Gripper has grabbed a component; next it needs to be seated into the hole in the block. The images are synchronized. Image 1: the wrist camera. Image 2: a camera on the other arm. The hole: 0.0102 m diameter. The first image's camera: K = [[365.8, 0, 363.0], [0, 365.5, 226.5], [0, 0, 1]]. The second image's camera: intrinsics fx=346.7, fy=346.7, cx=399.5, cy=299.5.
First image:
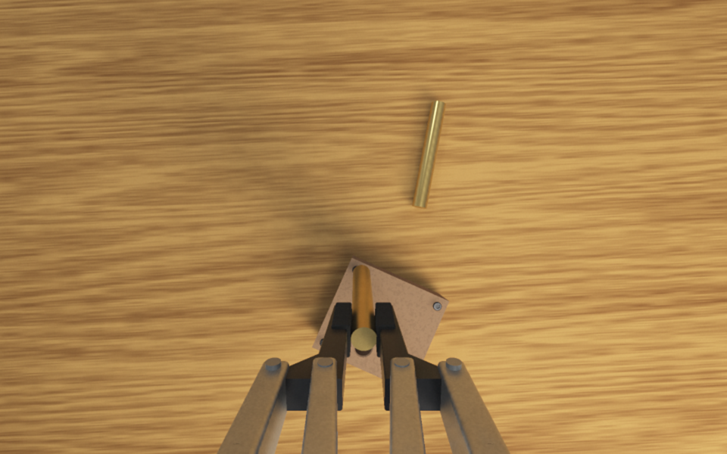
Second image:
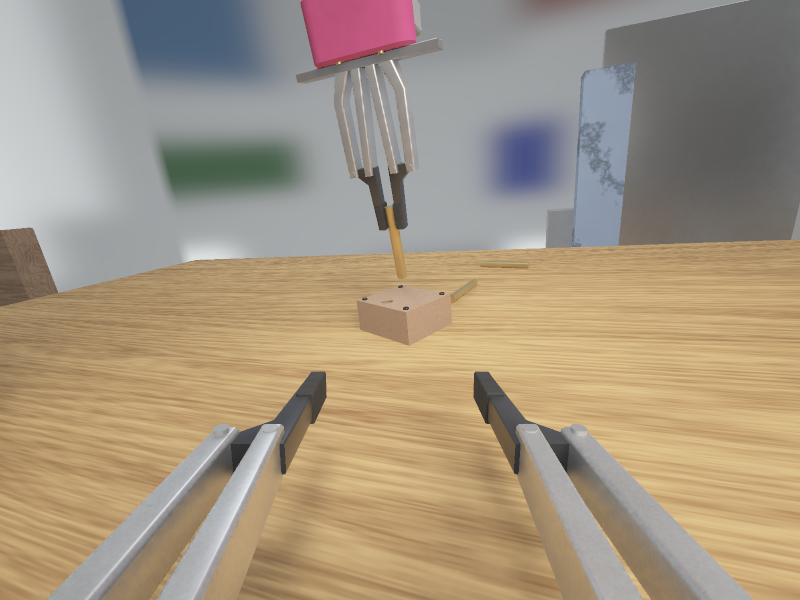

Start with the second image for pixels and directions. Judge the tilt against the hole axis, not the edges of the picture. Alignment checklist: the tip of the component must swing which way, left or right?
left
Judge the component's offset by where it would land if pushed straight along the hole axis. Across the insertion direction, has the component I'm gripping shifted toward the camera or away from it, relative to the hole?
It has shifted away from the camera.
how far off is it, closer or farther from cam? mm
farther, 42 mm
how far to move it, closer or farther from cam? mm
closer, 42 mm
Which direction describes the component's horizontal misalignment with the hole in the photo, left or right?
Right
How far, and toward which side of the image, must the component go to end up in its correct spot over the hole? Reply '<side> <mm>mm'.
left 17mm
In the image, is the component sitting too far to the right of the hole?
Yes
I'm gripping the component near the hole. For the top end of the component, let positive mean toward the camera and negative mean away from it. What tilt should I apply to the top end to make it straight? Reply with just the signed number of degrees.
-14
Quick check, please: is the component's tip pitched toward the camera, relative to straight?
No
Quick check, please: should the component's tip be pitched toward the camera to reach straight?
Yes
